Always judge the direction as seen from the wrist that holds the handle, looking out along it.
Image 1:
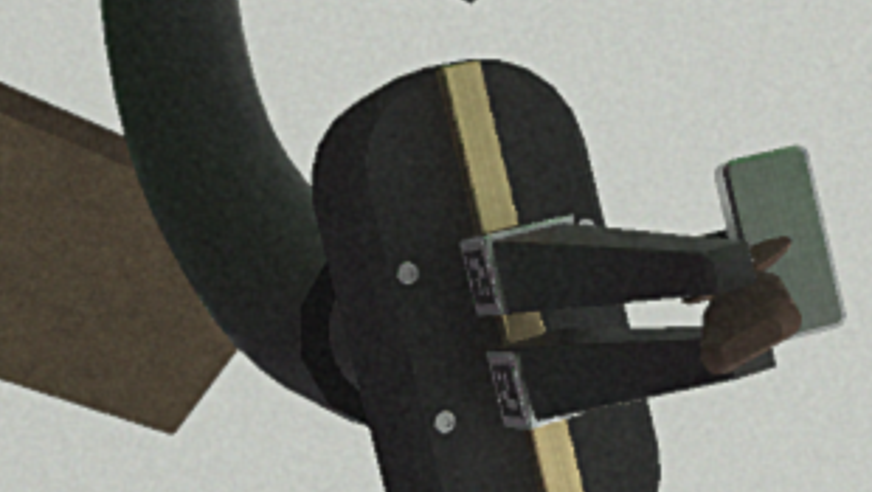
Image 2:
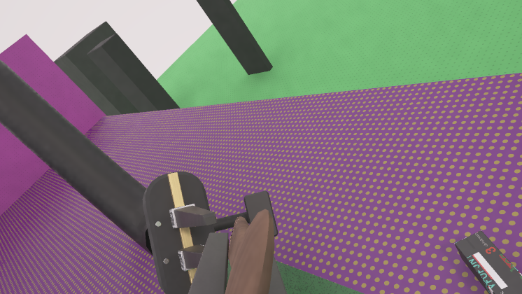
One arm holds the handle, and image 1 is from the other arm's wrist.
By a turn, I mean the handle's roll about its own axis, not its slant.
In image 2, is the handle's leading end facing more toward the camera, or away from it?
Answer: away

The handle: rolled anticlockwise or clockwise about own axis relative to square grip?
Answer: clockwise

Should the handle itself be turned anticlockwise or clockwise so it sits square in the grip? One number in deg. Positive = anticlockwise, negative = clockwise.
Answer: 16
